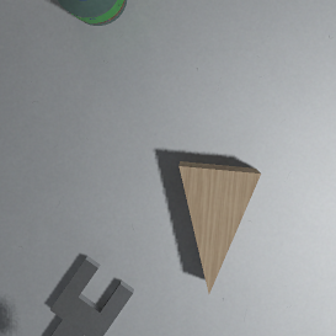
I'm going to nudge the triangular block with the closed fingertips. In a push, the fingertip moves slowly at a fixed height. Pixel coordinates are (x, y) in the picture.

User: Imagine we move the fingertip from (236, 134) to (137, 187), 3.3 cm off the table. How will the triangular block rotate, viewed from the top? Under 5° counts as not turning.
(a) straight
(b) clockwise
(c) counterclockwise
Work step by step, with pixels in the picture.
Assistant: In the picture, it goes mostly left.
The center of mass is at (215, 207).
The push's line passes above the center of mass.
Pushing left, above the center of mass, turns it counterclockwise.
Answer: c
